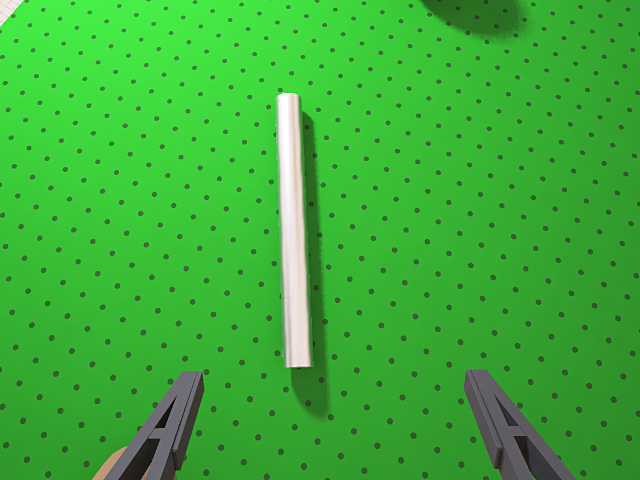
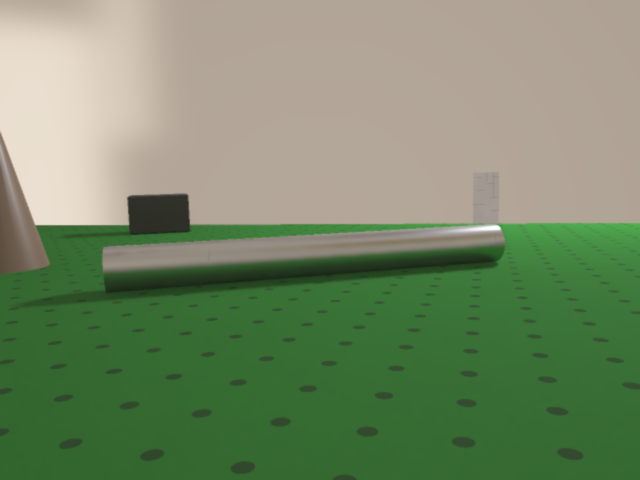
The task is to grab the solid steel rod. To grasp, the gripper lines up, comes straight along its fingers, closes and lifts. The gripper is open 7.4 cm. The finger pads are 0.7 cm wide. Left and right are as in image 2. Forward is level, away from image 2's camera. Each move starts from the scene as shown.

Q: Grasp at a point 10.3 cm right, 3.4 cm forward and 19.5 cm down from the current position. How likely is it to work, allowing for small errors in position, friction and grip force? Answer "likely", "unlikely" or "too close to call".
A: likely

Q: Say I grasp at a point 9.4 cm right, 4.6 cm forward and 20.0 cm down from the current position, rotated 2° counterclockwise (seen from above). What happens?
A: It's held firmly, and lifts cleanly.

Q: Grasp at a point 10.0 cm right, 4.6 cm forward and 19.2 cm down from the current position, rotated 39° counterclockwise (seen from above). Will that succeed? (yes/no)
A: no

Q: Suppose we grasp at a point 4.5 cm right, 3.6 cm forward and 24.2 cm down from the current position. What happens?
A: A finger hits the table on the way in.

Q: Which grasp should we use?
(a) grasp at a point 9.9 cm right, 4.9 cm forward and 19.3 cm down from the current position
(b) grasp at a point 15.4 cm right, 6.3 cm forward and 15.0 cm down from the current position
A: (a)

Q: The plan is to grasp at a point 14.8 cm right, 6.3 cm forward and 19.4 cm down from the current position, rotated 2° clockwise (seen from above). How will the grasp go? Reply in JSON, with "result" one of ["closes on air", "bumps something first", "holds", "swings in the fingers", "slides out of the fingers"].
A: {"result": "swings in the fingers"}

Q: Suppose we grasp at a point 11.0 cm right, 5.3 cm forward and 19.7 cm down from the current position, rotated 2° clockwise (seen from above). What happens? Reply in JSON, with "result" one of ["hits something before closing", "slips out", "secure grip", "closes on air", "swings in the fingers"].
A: {"result": "secure grip"}

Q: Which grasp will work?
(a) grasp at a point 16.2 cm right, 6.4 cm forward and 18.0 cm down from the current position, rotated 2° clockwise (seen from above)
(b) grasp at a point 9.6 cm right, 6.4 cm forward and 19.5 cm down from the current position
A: (b)

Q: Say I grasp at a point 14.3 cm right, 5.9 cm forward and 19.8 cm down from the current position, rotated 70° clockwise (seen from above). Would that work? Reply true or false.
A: false

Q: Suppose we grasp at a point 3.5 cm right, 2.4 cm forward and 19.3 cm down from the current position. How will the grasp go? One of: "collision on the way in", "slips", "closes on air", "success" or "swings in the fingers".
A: swings in the fingers
